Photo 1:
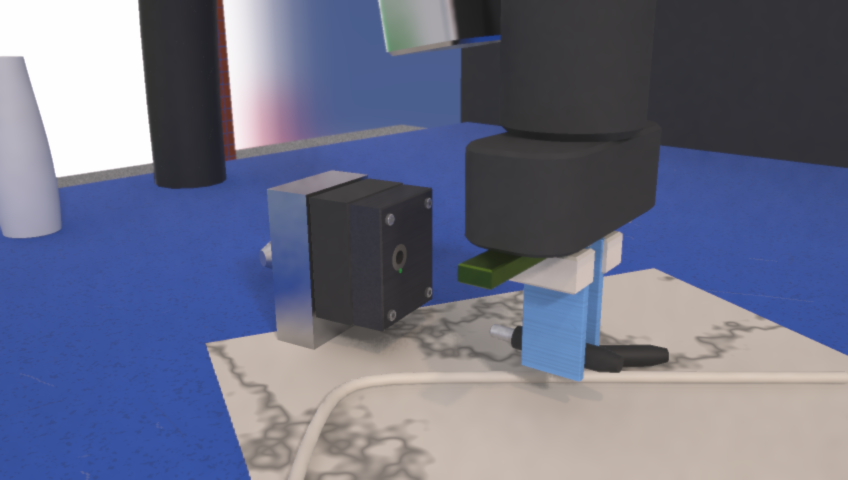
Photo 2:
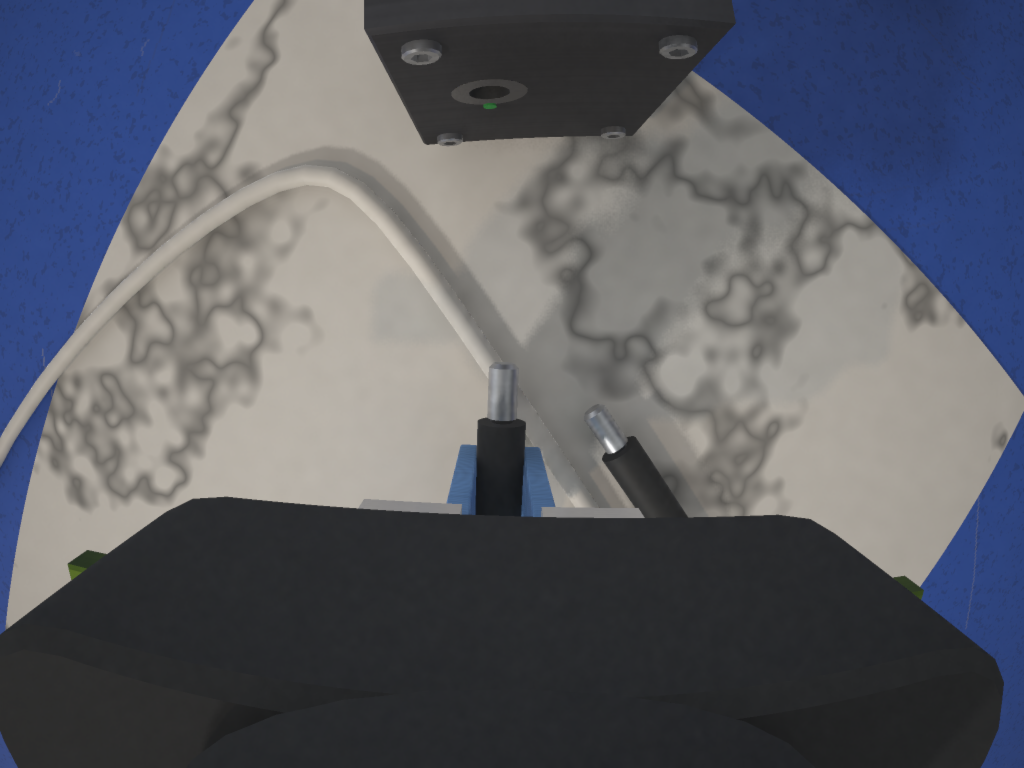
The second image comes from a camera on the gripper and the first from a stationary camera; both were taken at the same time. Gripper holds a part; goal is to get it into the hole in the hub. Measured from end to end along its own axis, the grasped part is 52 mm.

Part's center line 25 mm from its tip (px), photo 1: (549, 345)
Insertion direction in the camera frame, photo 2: [-0.06, -0.98, -0.16]
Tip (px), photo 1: (492, 330)
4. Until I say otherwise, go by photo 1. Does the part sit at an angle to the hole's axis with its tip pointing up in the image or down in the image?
Up
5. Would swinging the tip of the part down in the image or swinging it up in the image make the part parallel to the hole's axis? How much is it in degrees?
2° down
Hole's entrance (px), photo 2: (489, 92)
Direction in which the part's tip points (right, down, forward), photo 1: [-0.81, -0.17, 0.56]
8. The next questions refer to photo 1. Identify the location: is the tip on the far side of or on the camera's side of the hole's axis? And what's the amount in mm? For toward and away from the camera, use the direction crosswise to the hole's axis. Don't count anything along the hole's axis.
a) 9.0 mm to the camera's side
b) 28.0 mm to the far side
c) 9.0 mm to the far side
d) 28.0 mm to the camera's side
c
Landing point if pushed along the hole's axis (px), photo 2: (489, 133)
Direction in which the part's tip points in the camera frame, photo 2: [0.04, -0.99, -0.15]
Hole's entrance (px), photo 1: (399, 257)
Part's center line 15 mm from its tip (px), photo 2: (500, 442)
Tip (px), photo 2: (504, 363)
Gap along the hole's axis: 42.4 mm
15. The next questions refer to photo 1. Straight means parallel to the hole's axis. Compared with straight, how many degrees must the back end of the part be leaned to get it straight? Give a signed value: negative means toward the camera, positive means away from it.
+6°
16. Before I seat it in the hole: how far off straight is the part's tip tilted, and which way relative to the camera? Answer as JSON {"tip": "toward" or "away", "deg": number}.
{"tip": "away", "deg": 6}
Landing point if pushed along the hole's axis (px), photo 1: (399, 309)
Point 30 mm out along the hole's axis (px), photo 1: (464, 269)
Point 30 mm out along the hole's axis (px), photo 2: (502, 296)
